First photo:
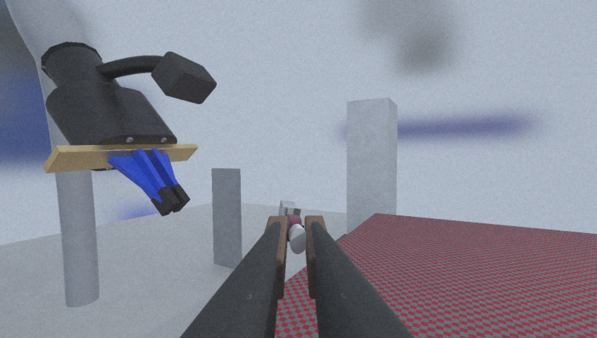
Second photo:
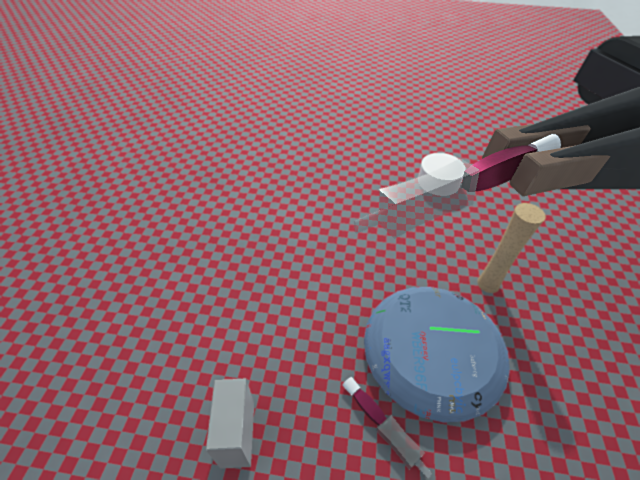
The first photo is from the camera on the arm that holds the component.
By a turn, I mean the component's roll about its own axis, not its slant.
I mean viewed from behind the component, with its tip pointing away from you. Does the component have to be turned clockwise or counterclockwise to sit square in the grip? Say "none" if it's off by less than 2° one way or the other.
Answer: counterclockwise

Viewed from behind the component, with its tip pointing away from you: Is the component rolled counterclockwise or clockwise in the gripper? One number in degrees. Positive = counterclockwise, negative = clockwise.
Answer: -8.7

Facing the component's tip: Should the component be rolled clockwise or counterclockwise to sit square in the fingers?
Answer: clockwise

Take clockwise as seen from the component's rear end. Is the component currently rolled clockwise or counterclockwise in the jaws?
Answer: clockwise
